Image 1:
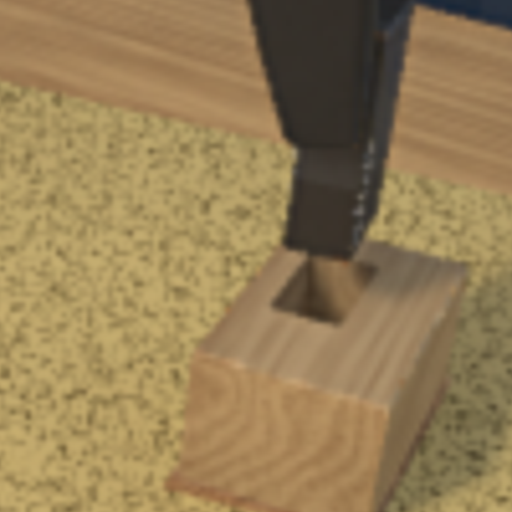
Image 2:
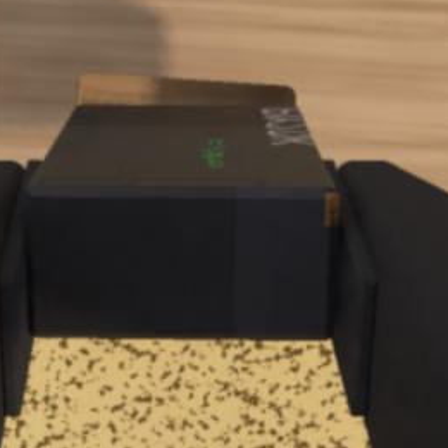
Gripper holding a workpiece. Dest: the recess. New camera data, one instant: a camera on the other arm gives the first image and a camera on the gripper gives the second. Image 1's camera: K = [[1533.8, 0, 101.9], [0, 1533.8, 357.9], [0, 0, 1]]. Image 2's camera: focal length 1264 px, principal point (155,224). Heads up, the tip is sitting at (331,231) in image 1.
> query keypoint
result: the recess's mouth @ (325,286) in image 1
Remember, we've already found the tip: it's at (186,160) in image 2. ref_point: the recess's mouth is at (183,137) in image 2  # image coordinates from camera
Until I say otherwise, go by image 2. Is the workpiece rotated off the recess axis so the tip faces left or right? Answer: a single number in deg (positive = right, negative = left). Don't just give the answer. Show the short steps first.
Tip at (186,160)
30 mm back along its center line: (182,220)
If it were straight, that would be at (197,217)
The difference has a component of 14.4 px left
At about 10.01 px/mm, that's 14.4 / 10.01 = 1.4 mm
Its tail end leans asin(1.4 / 30) = 3° that way, so its tip points right
Answer: +3

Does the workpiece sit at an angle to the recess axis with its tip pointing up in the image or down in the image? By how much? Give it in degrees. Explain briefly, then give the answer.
Tip at (186,160)
30 mm back along its center line: (182,220)
If it were straight, that would be at (197,217)
The difference has a component of 3.6 px down in the image
At about 9.74 px/mm, that's 3.6 / 9.74 = 0.4 mm
Its tail end leans asin(0.4 / 30) = 1° that way, so its tip points up in the image
Answer: 1° up

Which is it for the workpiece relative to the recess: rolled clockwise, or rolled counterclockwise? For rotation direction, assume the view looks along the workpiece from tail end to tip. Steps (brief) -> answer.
Across its tip, its midline runs from (81,160) to (291,161)
Matched to the recess, that would run from (82,153) to (291,168)
So it's rolled about 4° counterclockwise
Answer: Counterclockwise

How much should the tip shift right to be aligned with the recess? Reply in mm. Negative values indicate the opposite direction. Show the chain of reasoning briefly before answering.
Tip at (186,160), recess at (183,137)
Gap along the axis ≈ 12.7 mm
Pushed straight in, it lands at (183,142)
Its miss has a component of 0.5 px left
Scale that way ≈ 7.54 px/mm
Offset = 0.5 / 7.54 = 0.1 mm
Answer: +0.1
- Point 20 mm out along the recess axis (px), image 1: (339,200)
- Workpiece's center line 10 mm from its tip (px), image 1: (338,186)
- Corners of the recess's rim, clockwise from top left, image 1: (311,248), (380,266), (340,328), (267,307)
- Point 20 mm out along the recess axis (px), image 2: (189,166)
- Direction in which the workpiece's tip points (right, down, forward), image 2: [0.04, -0.25, 0.97]
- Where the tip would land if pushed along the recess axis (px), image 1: (322,285)
